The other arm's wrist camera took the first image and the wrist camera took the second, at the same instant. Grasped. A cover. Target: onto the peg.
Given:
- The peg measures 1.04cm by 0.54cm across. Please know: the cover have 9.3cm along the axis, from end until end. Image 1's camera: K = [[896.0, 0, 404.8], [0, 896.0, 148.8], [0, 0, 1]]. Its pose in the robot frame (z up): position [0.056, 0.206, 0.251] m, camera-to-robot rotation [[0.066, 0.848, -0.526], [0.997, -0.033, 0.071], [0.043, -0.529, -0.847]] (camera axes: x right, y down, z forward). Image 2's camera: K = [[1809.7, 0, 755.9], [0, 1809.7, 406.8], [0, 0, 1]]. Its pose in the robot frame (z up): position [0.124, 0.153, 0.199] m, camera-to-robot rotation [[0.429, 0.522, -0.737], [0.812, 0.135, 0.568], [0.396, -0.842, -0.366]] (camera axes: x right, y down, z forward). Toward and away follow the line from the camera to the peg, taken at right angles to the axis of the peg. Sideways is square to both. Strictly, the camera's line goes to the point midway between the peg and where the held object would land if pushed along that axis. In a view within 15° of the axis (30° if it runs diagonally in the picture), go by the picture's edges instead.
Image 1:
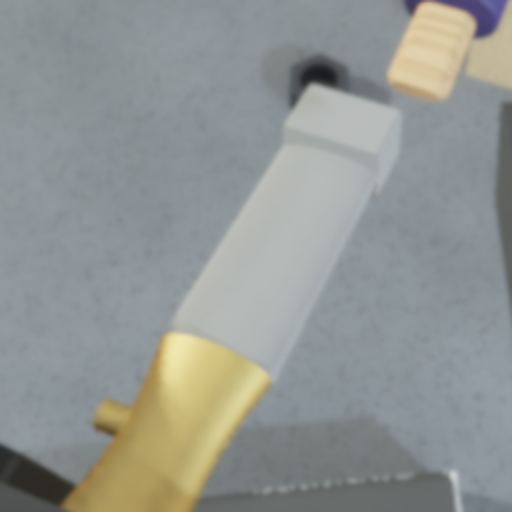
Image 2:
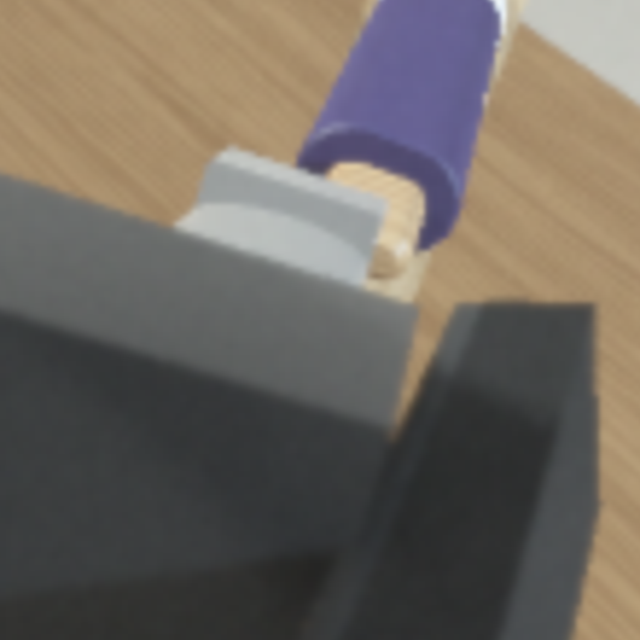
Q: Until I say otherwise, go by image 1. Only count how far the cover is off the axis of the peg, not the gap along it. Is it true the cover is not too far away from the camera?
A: Yes

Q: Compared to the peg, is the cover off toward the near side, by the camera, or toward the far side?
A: Toward the near side, 3.6 mm.

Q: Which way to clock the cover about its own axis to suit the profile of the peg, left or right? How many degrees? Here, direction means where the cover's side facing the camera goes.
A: right, 2°

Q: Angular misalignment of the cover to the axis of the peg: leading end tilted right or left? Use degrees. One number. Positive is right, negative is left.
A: 3

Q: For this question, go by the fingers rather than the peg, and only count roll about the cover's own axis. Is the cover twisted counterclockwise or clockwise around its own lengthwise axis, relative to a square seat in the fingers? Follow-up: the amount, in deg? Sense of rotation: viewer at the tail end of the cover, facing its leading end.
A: clockwise, 19°

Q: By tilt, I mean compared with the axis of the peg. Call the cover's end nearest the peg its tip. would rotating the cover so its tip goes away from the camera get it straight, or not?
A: no

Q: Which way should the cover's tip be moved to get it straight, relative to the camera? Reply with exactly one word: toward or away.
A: toward

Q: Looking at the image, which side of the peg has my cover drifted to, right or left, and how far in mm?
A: Left, 6.7 mm

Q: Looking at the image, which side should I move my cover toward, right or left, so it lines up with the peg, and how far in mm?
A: Right, 6.7 mm
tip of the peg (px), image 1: (415, 91)
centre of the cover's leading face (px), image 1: (355, 119)
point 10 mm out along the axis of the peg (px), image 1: (394, 140)
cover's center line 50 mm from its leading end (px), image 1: (192, 402)
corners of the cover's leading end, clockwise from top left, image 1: (310, 81), (403, 109), (398, 155), (310, 128)
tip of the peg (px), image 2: (356, 250)
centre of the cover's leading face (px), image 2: (293, 224)
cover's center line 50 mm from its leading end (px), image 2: (205, 344)
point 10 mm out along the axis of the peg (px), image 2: (342, 288)
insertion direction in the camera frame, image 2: [-0.07, -0.43, 0.90]
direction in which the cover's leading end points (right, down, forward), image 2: [-0.14, -0.24, 0.96]
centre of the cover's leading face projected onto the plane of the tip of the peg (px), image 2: (312, 183)
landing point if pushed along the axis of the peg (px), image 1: (382, 62)
